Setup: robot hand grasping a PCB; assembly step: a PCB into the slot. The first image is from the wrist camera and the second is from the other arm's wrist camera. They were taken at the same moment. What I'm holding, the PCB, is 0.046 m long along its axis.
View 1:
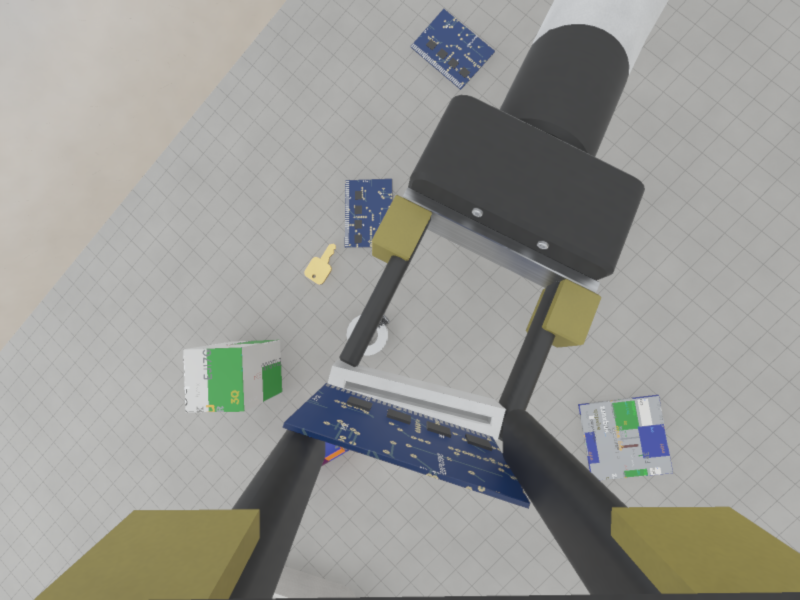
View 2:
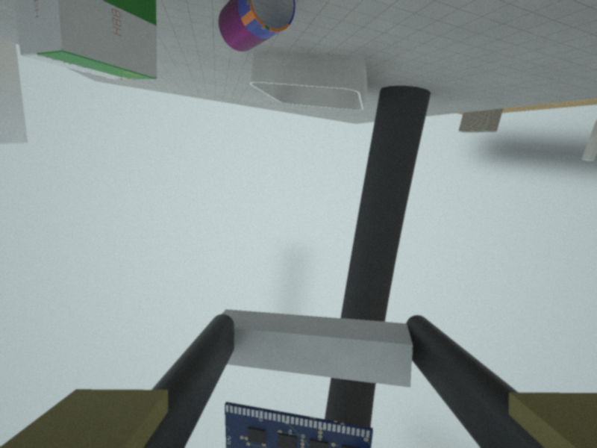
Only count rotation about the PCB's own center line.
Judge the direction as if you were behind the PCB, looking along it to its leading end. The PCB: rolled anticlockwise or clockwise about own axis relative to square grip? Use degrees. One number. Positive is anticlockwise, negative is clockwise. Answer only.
-17
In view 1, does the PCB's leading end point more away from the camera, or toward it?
away
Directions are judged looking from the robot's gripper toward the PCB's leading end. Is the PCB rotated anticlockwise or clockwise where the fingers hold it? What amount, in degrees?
clockwise, 17°
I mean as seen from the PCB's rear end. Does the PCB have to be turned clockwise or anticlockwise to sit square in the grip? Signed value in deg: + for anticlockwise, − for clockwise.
17
